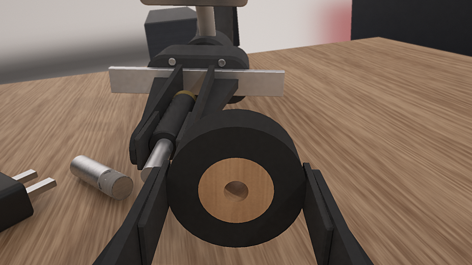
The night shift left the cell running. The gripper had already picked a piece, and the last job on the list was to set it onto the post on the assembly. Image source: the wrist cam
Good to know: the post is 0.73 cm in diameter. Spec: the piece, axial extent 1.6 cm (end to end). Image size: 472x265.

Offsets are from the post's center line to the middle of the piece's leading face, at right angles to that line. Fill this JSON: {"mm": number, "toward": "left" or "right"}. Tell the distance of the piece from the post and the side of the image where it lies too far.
{"mm": 28.1, "toward": "right"}

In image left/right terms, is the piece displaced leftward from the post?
No

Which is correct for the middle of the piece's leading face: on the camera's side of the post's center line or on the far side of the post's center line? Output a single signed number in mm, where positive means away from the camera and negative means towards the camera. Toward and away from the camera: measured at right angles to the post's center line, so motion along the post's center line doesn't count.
-11.8

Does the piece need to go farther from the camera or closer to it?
Farther from the camera, by 11.8 mm.

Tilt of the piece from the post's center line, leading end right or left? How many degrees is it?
0°

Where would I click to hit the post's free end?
(150,176)

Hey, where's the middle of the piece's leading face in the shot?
(236,166)

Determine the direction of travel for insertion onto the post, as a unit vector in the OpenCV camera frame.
[0.01, -0.38, 0.92]

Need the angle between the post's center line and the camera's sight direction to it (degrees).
33

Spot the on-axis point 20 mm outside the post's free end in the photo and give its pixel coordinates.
(135,209)

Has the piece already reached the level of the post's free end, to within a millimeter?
Yes

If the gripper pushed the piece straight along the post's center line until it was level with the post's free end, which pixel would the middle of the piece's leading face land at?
(236,166)
